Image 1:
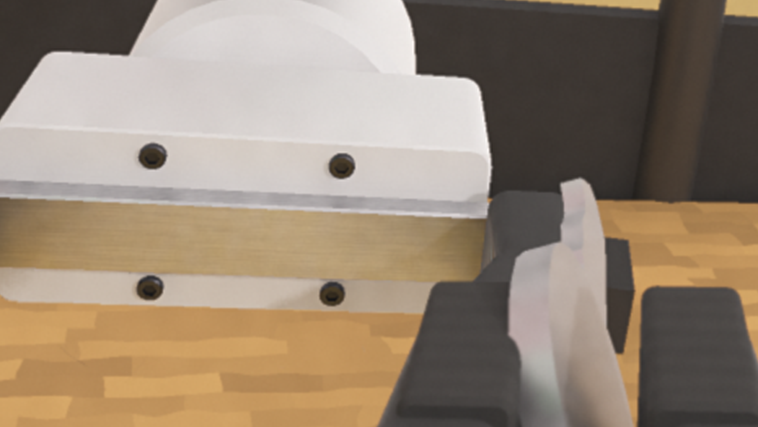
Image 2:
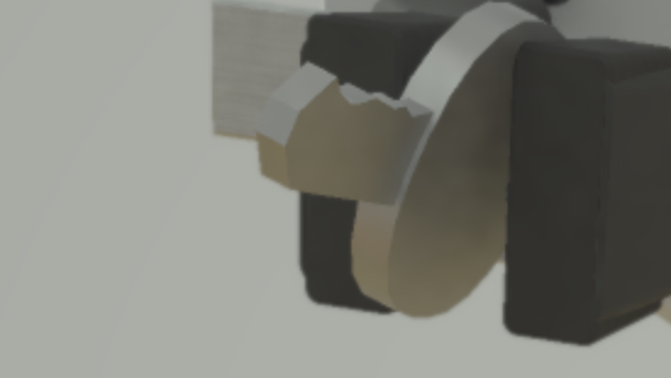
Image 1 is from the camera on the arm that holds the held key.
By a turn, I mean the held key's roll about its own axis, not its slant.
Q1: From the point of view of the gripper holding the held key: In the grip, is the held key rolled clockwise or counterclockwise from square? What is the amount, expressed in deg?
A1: counterclockwise, 19 deg
